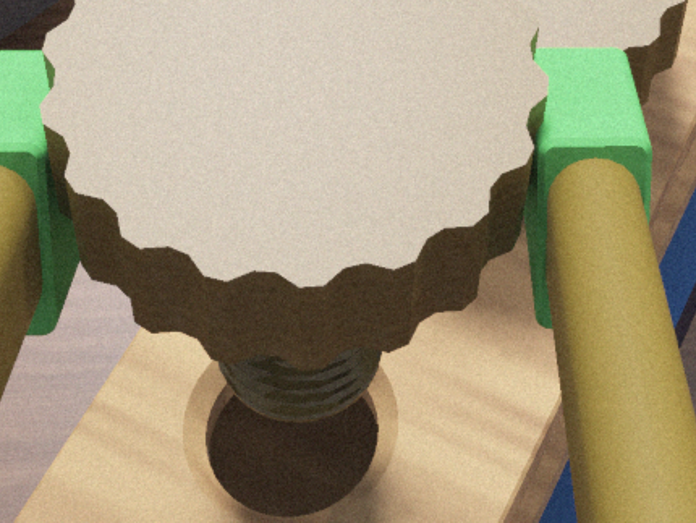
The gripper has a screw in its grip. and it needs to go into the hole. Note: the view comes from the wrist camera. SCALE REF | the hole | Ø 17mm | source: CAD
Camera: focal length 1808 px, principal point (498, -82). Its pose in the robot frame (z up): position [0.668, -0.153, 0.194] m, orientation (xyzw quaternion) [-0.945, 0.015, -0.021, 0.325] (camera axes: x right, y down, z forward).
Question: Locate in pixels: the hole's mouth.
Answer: (291, 423)
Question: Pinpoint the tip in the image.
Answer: (300, 348)
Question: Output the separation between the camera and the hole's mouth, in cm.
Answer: 18.5 cm
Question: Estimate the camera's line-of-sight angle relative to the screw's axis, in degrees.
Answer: 28
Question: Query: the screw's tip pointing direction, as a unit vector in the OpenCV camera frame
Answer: [-0.08, 0.66, 0.75]
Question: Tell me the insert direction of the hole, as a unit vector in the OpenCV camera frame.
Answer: [-0.03, 0.62, 0.79]
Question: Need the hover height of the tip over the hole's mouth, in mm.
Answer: 10
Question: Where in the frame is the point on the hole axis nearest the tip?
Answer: (284, 381)
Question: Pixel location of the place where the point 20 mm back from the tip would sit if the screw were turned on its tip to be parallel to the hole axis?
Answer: (287, 248)
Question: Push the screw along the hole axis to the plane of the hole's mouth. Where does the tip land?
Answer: (306, 391)
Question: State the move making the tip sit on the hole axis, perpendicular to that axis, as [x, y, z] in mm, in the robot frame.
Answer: [-1.4, -3.2, 0.0]
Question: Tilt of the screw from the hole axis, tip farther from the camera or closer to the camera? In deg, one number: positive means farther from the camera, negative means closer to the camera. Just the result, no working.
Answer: -3
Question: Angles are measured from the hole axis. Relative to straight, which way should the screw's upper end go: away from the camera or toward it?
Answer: Its upper end should go toward the camera.
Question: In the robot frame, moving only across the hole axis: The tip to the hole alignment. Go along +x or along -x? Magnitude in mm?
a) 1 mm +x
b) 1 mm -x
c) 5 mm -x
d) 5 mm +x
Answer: b
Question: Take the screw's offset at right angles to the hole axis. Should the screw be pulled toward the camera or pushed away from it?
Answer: pulled
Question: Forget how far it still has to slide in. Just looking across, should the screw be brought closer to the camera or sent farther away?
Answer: closer
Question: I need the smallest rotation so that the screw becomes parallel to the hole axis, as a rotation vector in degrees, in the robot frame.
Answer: [3, -3, 0]
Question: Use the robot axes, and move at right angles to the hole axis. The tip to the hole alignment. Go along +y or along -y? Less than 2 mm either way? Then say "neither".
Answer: -y
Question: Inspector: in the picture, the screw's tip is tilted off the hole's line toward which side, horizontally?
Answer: Left
